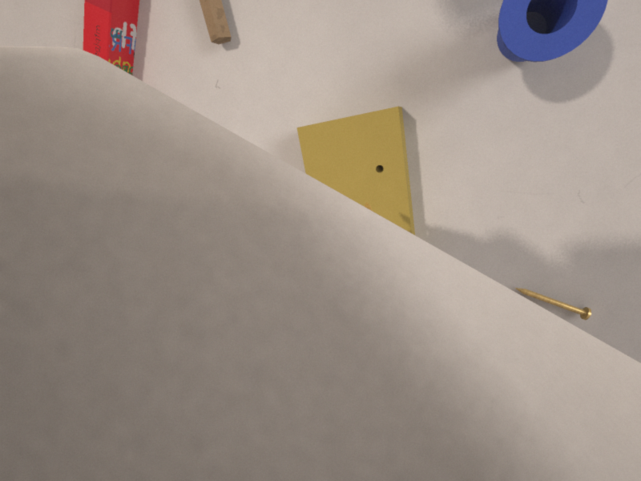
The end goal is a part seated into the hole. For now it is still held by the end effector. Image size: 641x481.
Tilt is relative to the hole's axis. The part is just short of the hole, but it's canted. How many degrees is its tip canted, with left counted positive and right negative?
+17°
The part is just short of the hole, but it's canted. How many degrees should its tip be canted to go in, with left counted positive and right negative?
-17°
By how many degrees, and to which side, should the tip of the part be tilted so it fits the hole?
17° to the right
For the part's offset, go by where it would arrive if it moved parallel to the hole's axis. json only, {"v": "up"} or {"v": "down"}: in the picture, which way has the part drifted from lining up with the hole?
{"v": "down"}
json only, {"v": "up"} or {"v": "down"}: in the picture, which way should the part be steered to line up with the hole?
{"v": "up"}
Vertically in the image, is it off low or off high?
Low
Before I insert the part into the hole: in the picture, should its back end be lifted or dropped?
Lifted
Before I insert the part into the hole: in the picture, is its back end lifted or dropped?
Dropped
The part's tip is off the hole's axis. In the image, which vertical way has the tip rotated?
Up
